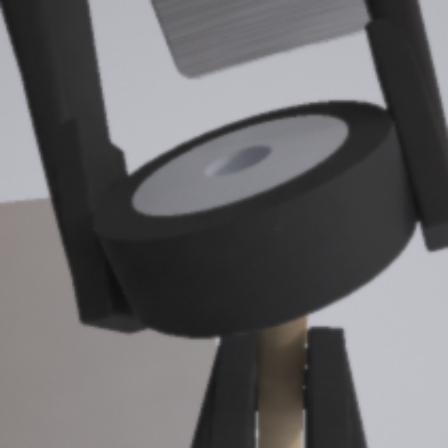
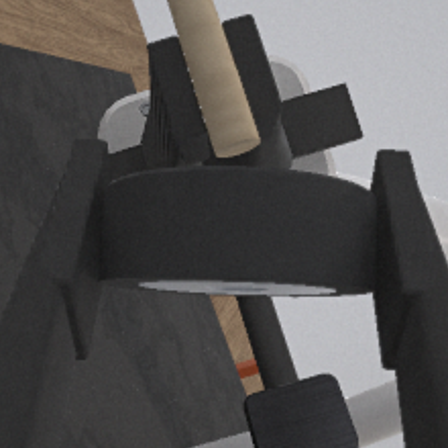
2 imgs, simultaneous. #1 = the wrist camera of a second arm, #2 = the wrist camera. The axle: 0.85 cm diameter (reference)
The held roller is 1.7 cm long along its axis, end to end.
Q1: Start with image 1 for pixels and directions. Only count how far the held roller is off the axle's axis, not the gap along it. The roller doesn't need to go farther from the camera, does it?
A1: Yes, it does.

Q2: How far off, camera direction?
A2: 2.0 mm too close to the camera.

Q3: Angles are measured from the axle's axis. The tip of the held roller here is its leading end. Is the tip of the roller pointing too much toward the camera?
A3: No

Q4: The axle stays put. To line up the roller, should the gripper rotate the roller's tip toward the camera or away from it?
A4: Rotate the tip 2° toward the camera.
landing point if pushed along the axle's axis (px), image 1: x=271, y=296
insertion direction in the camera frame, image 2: [-0.31, -0.93, 0.18]
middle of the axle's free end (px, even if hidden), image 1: x=284, y=291
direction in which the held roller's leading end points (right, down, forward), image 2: [0.03, -0.99, 0.17]
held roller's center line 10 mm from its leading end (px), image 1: x=252, y=198
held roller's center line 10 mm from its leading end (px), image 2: x=238, y=251
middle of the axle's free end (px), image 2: x=237, y=148
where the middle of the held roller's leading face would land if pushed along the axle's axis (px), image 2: x=227, y=154
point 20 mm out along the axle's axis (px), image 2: x=272, y=254
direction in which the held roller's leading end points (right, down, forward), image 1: [0.30, 0.79, 0.54]
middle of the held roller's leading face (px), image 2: x=240, y=195
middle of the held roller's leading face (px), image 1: x=272, y=253

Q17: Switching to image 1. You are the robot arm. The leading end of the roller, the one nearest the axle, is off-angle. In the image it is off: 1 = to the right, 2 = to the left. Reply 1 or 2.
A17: 1

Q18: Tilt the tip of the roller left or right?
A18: Left
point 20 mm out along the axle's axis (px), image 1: x=287, y=179

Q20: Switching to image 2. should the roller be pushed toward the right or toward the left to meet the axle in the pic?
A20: toward the right

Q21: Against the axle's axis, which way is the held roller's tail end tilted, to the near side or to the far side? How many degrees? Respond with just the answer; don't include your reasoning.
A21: 0 degrees
